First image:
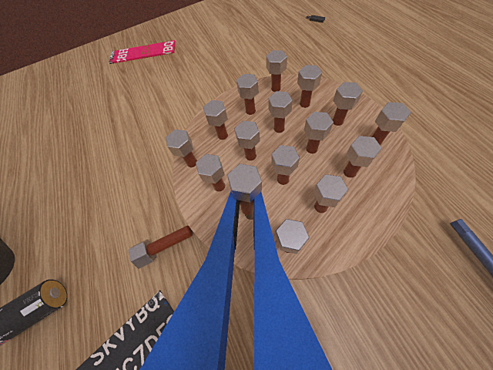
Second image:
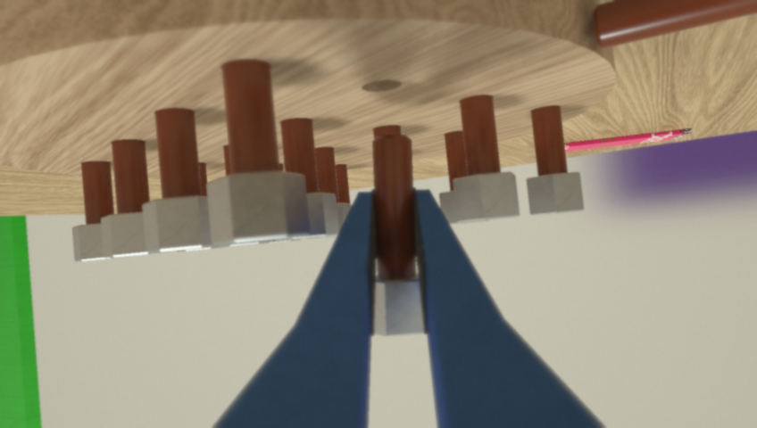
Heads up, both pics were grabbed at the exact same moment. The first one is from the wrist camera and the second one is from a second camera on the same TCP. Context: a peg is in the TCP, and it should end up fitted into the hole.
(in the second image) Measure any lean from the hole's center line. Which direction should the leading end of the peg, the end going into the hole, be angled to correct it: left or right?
left
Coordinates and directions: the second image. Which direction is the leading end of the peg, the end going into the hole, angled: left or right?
right
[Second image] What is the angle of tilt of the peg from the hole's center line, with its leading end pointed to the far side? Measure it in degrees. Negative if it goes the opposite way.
-1
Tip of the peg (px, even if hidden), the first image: (247, 209)
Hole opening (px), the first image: (251, 213)
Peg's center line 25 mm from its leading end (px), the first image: (246, 196)
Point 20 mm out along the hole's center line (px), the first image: (248, 205)
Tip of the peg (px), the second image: (391, 137)
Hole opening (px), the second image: (381, 86)
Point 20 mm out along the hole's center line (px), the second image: (389, 157)
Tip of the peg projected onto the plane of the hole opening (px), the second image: (386, 84)
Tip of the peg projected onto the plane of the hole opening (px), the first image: (249, 214)
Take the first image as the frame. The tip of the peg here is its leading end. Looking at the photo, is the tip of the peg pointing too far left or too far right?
It's pointing too far left.
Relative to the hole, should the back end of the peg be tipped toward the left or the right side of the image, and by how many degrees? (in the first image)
Toward the left side, 4 degrees
